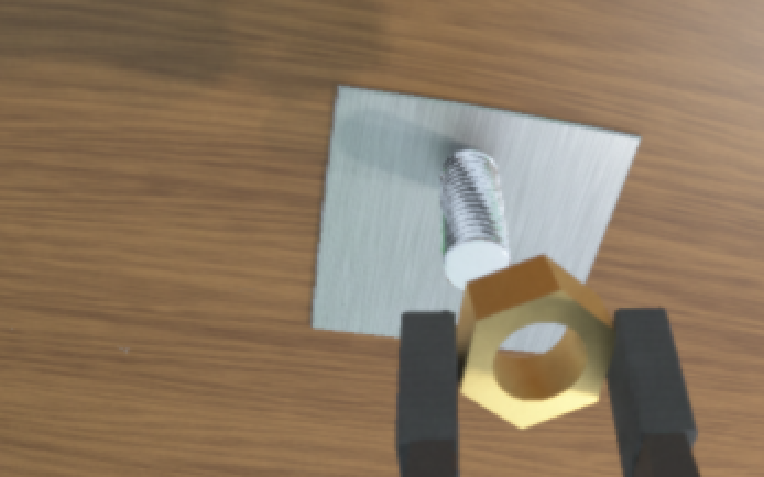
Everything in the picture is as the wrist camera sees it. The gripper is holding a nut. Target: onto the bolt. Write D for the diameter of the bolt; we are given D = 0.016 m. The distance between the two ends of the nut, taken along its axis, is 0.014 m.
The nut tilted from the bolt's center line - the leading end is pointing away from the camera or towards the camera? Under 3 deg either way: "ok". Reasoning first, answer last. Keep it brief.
Leading end at [525, 321]
10 mm back along its center line: [536, 351]
If it were straight, that would be at [530, 359]
The difference has a component of 6.5 px towards the camera
At about 3.92 px/mm, that's 6.5 / 3.92 = 1.7 mm
Its tail end leans asin(1.7 / 10) = 10° that way, so its leading end points away from the camera
=> Away

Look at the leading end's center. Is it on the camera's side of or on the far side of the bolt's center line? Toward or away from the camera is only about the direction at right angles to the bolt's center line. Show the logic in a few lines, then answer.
Leading end at [525, 321], bolt at [477, 268]
Gap along the axis ≈ 30.7 mm
Pushed straight on, it lands at [510, 226]
Its miss has a component of 36.8 px towards the camera
Scale that way ≈ 3.57 px/mm
Offset = 36.8 / 3.57 = 10.3 mm
=> Camera's side

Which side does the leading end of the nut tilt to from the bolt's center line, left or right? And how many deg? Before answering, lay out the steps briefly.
Leading end at [525, 321]
10 mm back along its center line: [536, 351]
If it were straight, that would be at [530, 359]
The difference has a component of 5.9 px right
At about 5.61 px/mm, that's 5.9 / 5.61 = 1.1 mm
Its tail end leans asin(1.1 / 10) = 6° that way, so its leading end points left
=> 6 deg left

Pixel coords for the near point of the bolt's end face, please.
[473, 242]

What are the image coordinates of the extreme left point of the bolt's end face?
[445, 271]

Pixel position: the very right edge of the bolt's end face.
[508, 264]

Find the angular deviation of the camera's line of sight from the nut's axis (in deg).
34

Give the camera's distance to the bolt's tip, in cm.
17.6 cm
